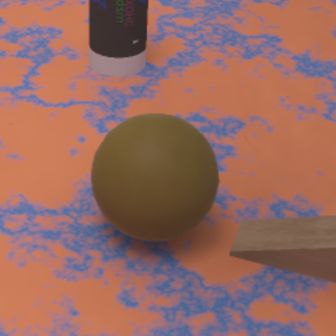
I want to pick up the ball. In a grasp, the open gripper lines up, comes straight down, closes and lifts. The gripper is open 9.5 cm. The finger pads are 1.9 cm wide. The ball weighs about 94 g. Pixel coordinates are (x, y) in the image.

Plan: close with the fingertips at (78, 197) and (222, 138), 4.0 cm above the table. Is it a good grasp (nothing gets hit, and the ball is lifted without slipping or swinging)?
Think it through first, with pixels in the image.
Way in: clear.
The fingers overlap it by 2.7 cm from their tips.
Width at the pads: 6.3 cm
Once gripped, the pads press on it about 10° from head-on.
Weight: about 94 g
Center of mass: (154, 176), 0.0 cm horizontally from the middle of where it's gripped
The pads can hold that.
Answer: Yes.
